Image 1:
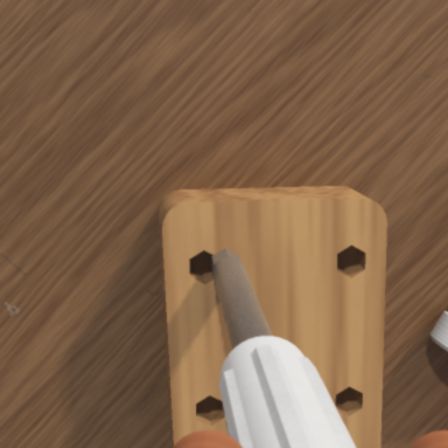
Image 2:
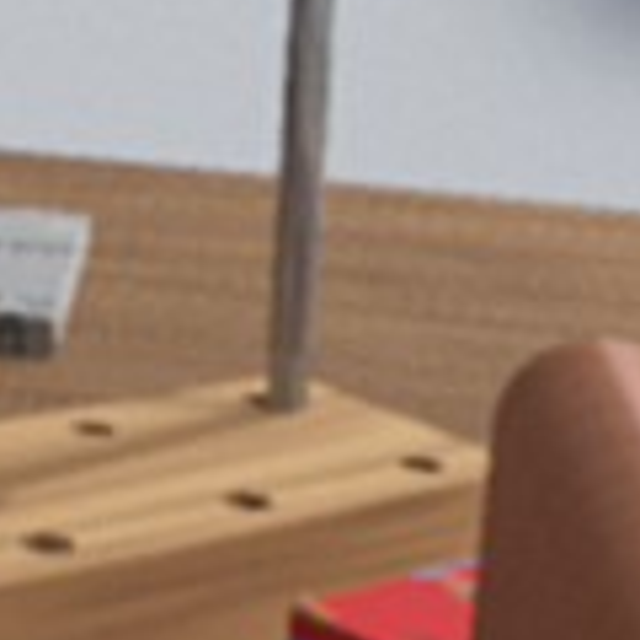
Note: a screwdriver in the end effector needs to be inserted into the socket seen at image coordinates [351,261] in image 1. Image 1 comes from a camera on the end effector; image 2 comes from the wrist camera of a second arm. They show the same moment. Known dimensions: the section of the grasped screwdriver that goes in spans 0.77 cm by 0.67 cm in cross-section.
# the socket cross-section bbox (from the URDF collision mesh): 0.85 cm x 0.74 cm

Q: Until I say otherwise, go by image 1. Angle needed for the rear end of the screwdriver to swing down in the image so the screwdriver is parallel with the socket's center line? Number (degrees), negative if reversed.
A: -1
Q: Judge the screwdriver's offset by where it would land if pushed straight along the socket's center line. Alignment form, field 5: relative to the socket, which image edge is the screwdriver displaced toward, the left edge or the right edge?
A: Left edge
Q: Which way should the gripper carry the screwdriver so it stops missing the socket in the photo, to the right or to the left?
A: It should carry it to the right.
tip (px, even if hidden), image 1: (225, 263)
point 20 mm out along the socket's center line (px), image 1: (371, 278)
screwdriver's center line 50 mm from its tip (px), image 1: (245, 320)
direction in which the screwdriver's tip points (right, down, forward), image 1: [-0.16, -0.36, 0.92]
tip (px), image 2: (286, 405)
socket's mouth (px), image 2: (421, 464)
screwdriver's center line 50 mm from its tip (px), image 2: (305, 112)
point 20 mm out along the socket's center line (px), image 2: (436, 342)
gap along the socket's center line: 0.3 mm
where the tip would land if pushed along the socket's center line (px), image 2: (286, 407)
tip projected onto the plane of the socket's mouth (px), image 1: (225, 263)
